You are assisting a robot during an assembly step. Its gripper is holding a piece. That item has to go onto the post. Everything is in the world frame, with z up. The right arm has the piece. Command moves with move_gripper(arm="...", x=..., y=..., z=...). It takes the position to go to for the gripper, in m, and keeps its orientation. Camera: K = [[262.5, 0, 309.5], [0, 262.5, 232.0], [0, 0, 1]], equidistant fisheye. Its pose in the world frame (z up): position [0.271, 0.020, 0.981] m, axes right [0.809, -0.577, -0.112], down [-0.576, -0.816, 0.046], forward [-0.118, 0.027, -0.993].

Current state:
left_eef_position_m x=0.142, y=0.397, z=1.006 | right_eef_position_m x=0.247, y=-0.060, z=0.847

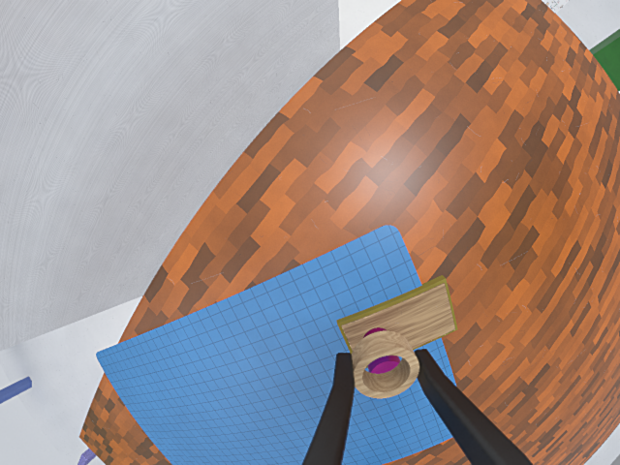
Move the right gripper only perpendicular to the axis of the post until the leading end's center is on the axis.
move_gripper(arm="right", x=0.237, y=-0.094, z=0.844)
